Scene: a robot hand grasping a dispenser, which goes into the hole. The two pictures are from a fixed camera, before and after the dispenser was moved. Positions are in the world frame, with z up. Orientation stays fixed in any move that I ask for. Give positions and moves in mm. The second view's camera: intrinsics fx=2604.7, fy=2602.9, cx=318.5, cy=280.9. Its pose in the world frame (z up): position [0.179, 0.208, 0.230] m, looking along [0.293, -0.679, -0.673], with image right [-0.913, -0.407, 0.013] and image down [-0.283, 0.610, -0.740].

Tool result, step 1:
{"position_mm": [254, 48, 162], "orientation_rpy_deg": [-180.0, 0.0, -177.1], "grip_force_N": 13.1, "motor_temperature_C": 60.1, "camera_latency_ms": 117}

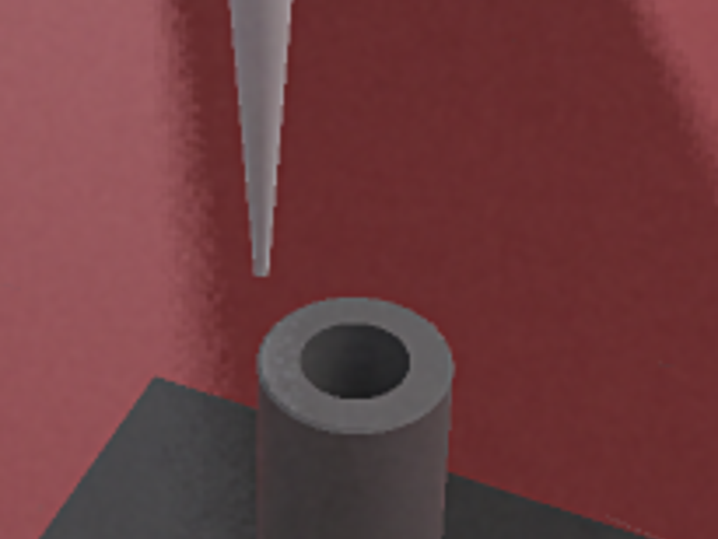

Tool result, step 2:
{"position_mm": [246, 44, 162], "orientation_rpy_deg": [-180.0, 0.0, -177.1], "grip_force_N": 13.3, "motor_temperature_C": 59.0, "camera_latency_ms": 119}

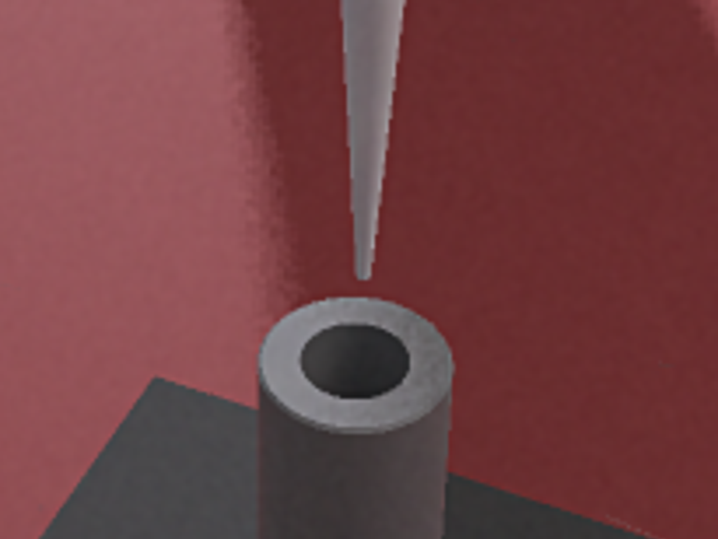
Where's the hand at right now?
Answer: [246, 44, 162]

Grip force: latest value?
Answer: 13.3 N

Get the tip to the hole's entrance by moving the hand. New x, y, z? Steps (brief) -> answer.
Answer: Now at [246, 44, 162]
Move by [0, 2, -9]
x: 246 + 0 = 246
y: 44 + 2 = 46
z: 162 - 9 = 153
Final answer: [246, 46, 153]

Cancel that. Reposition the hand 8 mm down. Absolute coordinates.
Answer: [246, 44, 154]
